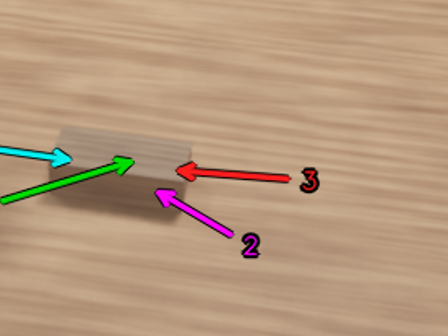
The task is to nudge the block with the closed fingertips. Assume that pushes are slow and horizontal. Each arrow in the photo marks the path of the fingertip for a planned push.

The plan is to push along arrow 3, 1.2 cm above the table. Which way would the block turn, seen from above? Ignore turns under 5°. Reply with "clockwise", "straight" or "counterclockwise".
straight
